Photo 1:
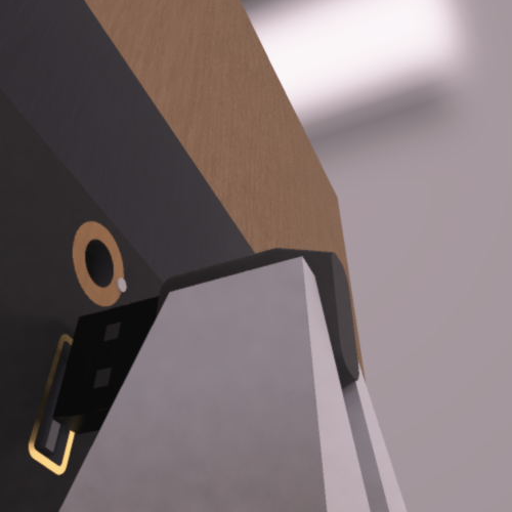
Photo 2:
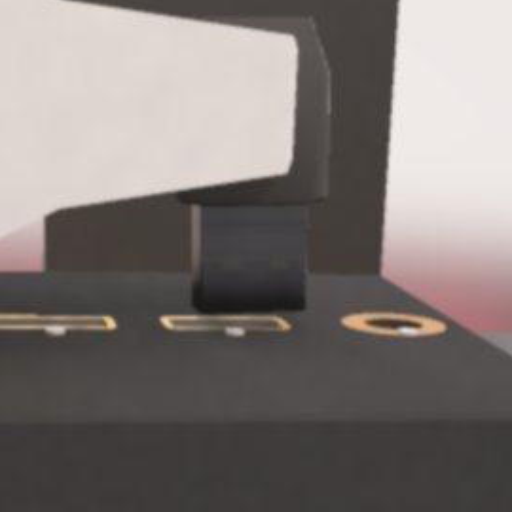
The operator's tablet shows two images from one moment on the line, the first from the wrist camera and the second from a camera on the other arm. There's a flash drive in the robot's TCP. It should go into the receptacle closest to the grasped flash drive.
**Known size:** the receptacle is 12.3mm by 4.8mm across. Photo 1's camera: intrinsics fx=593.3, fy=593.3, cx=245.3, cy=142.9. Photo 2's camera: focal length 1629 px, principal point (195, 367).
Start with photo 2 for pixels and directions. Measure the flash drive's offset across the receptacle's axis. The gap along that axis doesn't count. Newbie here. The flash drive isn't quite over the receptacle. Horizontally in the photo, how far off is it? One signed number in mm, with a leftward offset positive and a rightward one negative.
-3 mm

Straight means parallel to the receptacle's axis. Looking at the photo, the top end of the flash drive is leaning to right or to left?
left

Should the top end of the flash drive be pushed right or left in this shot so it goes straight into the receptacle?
Right.

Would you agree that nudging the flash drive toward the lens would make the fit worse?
No
